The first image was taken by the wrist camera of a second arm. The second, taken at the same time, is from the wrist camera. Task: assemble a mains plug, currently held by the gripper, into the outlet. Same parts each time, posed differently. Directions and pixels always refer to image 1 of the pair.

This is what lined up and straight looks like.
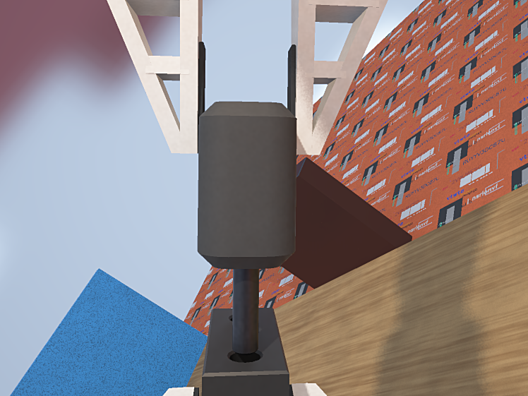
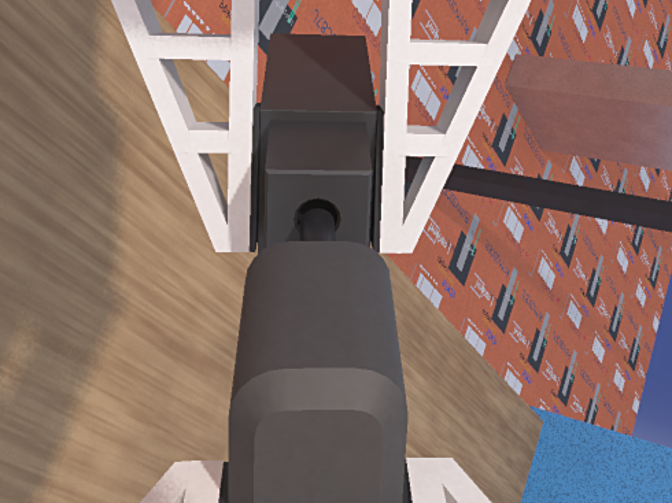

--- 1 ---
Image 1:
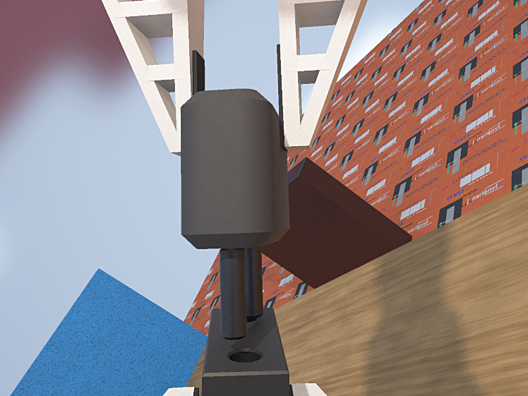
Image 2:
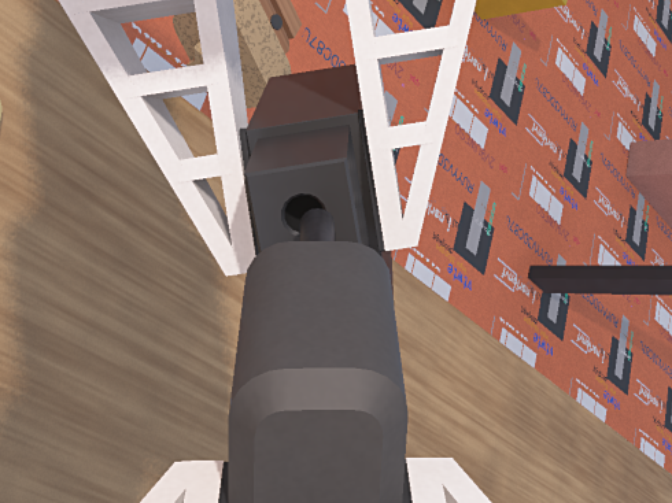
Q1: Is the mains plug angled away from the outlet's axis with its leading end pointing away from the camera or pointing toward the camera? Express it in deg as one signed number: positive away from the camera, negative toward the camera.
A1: -8.2
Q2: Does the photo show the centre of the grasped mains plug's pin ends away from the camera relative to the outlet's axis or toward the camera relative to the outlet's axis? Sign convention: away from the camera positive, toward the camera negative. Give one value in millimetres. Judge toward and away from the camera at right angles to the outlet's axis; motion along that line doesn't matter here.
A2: -0.2
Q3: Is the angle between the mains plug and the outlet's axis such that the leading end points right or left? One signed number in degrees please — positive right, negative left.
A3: 2.1
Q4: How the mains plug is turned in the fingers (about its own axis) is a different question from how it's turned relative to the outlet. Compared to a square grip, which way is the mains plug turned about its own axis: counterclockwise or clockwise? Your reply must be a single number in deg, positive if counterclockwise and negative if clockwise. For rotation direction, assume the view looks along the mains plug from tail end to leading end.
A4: 0.0
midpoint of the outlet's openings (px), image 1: (244, 334)
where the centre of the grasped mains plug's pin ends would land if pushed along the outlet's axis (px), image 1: (244, 335)
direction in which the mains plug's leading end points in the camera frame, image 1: [0.04, 0.99, -0.14]

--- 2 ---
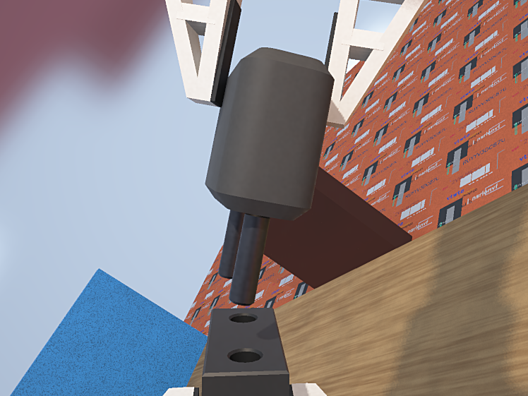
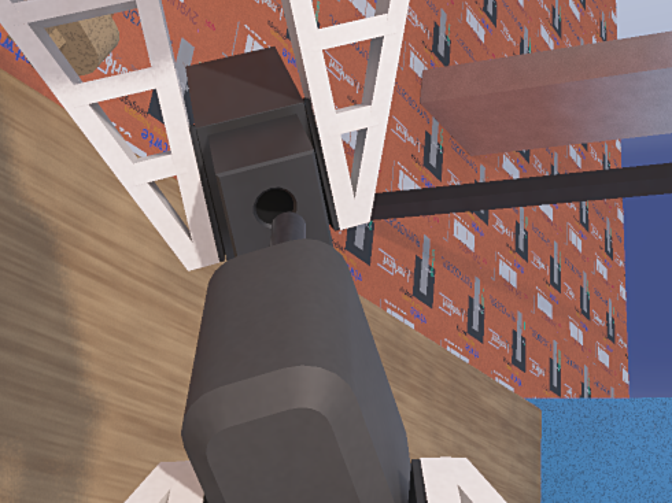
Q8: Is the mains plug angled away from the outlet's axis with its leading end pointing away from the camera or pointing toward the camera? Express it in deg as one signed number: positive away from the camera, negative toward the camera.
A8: -2.8
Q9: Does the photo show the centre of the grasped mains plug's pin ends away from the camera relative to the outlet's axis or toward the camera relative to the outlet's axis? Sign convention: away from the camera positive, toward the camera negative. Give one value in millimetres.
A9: -1.5
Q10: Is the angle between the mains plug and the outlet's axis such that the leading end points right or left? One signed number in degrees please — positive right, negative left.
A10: -10.3
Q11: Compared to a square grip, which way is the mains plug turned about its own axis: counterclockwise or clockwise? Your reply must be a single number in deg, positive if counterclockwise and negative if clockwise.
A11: 19.1
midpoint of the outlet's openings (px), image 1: (244, 334)
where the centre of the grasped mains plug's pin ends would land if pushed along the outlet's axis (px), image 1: (233, 337)
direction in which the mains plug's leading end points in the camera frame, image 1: [-0.19, 0.98, -0.07]

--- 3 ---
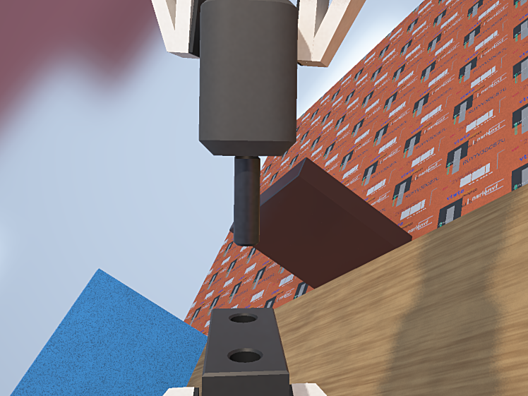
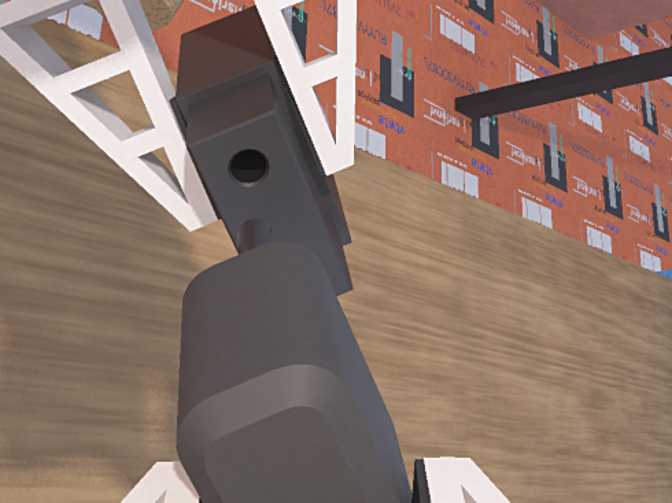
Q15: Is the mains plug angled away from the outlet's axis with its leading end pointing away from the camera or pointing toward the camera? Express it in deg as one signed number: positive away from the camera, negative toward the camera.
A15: 0.0
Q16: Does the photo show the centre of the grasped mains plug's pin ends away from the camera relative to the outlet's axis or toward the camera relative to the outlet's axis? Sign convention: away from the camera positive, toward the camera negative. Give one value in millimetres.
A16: 0.2
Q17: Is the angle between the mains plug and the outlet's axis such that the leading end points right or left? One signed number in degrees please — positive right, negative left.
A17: 0.0
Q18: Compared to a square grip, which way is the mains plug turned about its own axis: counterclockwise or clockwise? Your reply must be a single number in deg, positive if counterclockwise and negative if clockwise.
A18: 22.8
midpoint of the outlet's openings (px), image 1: (244, 334)
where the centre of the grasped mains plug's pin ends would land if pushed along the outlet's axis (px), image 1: (244, 334)
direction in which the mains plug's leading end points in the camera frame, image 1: [-0.01, 1.00, 0.00]
